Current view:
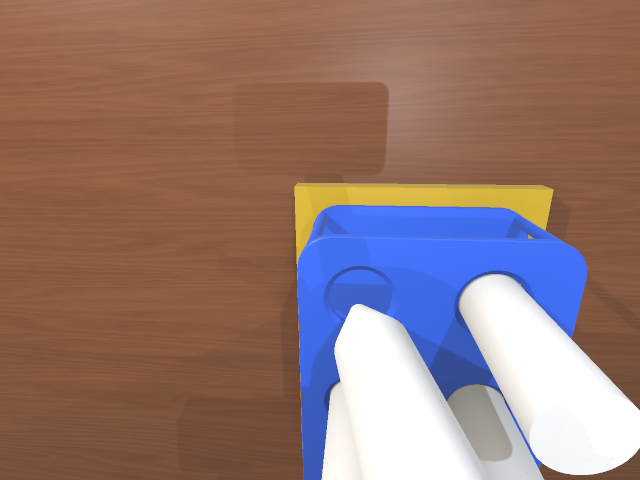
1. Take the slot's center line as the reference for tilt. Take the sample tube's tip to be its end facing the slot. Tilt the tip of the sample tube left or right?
Right
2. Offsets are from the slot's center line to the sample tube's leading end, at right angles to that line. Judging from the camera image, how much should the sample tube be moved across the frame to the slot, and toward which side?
0.8 mm toward the right
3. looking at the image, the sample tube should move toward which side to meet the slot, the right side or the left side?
the right side
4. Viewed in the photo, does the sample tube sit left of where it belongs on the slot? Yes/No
Yes
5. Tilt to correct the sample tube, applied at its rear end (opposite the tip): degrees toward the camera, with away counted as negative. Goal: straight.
3°
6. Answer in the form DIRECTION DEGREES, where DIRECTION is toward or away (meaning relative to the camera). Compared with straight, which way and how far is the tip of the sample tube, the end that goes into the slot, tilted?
toward 3
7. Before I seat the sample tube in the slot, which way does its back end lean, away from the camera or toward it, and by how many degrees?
Away from the camera, by 3 degrees.
